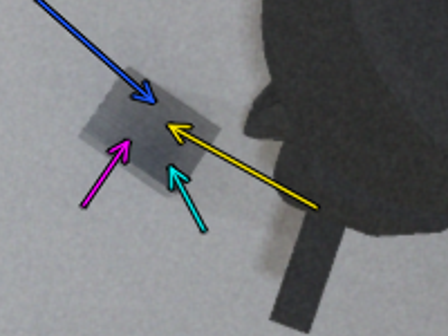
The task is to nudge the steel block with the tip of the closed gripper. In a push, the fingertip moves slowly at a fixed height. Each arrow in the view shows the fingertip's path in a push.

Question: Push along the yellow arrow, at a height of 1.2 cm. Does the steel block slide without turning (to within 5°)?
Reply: No
